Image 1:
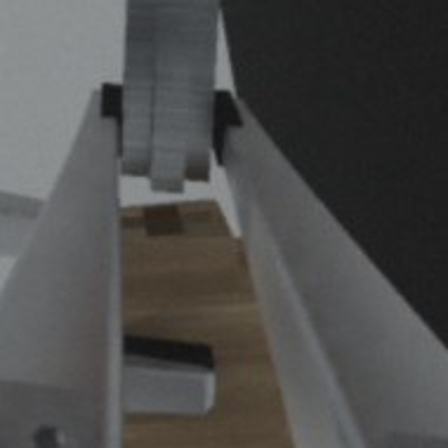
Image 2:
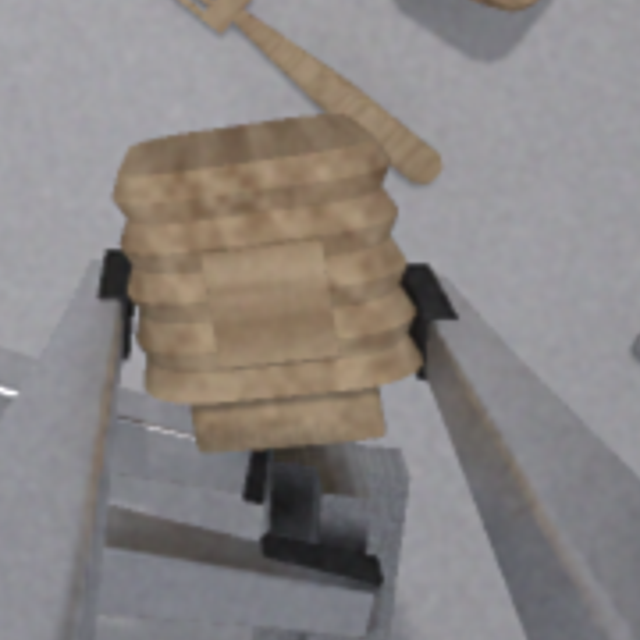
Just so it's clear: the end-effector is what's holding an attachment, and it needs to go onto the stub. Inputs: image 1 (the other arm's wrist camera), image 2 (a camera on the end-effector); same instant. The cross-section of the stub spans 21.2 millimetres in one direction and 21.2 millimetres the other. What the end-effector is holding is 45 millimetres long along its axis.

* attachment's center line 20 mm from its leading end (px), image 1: (176, 307)
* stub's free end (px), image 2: (337, 455)
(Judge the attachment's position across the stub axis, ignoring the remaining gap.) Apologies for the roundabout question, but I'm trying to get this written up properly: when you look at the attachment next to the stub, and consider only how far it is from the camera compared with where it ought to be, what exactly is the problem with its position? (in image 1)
It's too close to the camera
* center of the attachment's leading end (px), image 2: (283, 410)
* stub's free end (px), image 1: (163, 171)
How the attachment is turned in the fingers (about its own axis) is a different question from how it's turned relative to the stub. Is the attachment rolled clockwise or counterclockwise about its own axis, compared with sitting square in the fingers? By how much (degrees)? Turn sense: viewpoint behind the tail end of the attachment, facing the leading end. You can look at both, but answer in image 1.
1° clockwise
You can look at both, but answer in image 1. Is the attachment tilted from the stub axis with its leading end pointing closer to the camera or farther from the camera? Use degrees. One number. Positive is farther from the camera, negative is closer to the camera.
12
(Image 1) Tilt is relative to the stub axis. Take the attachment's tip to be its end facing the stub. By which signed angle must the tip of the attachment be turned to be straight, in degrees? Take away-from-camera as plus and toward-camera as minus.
-12°
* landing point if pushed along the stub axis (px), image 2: (279, 450)
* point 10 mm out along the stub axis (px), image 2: (343, 401)
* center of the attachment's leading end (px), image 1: (163, 219)
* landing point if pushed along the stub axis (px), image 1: (164, 189)
